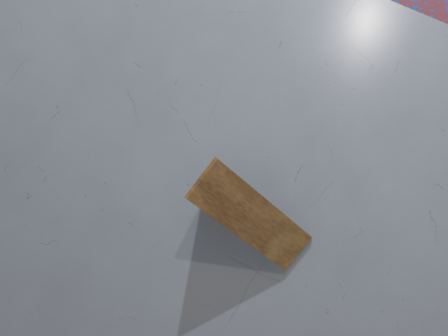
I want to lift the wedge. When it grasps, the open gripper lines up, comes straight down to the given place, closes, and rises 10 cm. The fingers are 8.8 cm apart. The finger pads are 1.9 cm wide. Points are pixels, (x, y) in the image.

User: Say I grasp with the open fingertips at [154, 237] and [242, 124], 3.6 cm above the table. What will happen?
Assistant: It's held firmly, and lifts cleanly.
